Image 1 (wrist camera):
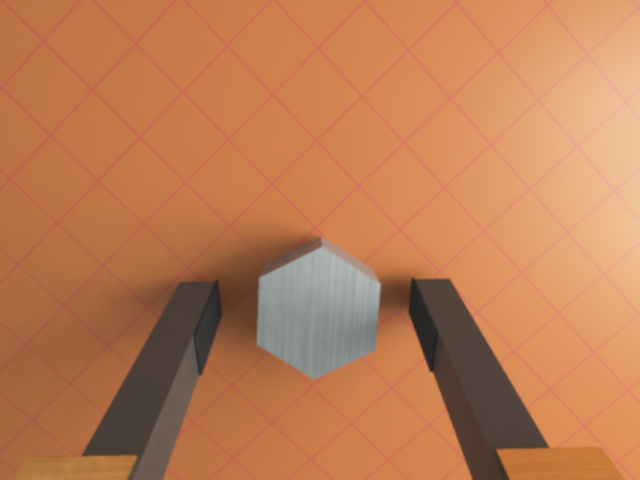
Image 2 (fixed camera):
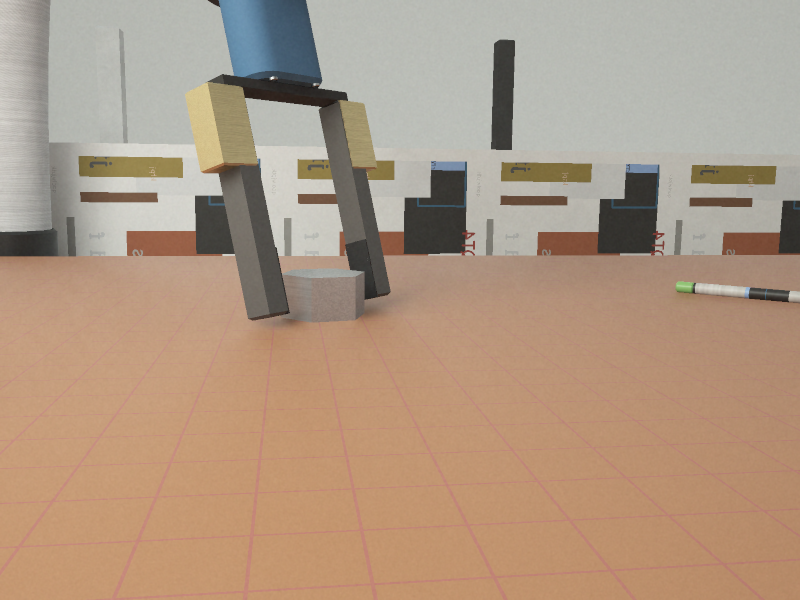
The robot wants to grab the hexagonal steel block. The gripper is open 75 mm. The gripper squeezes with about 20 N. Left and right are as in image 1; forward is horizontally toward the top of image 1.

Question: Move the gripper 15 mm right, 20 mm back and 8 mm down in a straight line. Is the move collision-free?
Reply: No
